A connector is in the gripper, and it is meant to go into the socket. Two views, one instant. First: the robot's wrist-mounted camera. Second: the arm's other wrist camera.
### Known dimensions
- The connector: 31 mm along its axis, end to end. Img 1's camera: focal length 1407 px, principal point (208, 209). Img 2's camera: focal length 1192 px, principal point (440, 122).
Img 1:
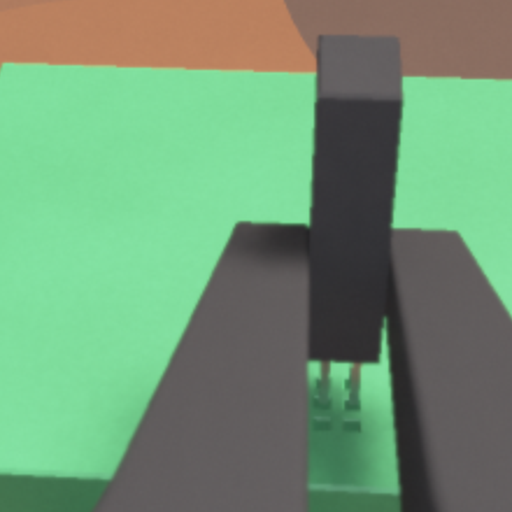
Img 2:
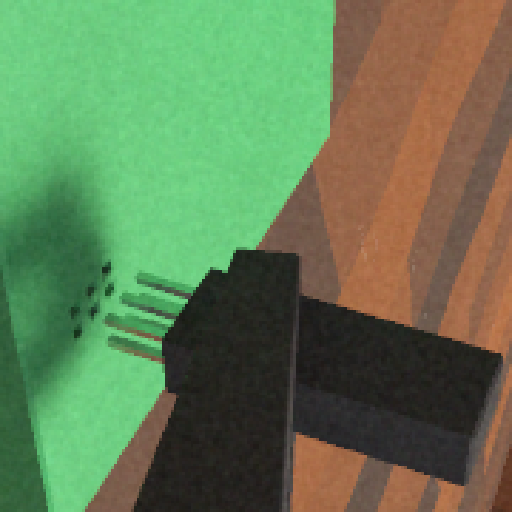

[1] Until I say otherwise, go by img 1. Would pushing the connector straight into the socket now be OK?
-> Yes. It's lined up and straight, so guide it straight in.
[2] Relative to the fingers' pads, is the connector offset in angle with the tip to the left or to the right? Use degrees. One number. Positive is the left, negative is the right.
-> 0
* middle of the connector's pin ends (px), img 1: (338, 379)
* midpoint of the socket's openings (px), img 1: (337, 403)
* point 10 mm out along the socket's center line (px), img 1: (343, 316)
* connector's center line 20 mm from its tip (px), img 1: (351, 191)
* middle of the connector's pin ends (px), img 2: (123, 308)
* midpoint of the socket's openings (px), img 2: (93, 299)
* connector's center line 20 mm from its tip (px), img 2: (349, 377)
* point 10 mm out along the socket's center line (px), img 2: (203, 333)
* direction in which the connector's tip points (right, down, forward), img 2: [-0.95, -0.25, 0.19]
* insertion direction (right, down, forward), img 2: [-0.95, -0.25, 0.19]
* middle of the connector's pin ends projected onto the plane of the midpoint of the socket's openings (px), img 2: (94, 299)
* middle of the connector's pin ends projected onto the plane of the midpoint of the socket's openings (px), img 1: (337, 402)
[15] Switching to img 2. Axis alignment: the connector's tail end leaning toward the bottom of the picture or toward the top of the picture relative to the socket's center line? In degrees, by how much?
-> 0 deg
